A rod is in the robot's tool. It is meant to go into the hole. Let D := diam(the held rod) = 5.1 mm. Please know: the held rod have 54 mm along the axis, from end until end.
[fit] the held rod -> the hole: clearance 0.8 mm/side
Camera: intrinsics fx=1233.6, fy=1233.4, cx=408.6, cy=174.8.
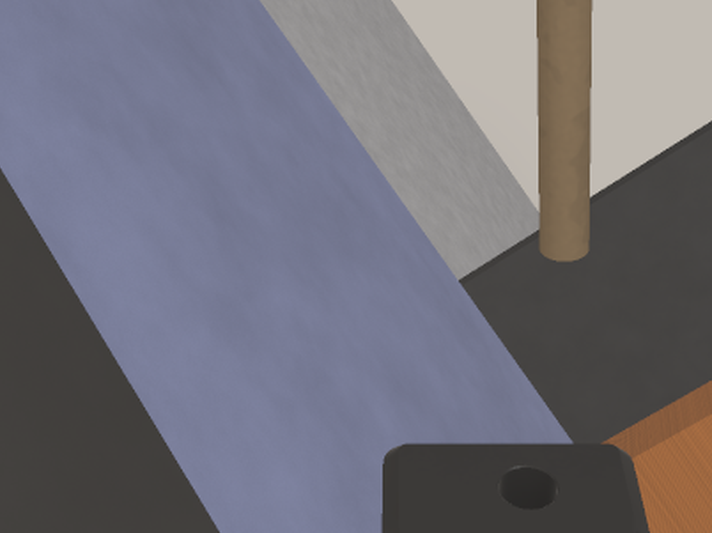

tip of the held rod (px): [564, 248]
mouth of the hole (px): [528, 486]
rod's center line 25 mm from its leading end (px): [564, 20]
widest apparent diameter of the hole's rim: 59 px
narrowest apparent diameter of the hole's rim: 41 px
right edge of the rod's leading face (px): [589, 248]
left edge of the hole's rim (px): [498, 483]
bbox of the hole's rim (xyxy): [498, 466, 557, 508]
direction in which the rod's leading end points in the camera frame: [0.06, 0.87, 0.48]
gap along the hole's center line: 30 mm
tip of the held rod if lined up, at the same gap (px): [544, 264]
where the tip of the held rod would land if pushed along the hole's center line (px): [545, 468]

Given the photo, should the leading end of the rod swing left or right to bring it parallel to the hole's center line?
left

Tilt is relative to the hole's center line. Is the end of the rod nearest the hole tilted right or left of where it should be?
right

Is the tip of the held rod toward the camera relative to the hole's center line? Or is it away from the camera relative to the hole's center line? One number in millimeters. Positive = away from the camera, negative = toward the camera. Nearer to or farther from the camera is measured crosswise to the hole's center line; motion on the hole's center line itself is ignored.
3

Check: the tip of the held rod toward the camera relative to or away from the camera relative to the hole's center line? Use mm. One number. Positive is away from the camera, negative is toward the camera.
3
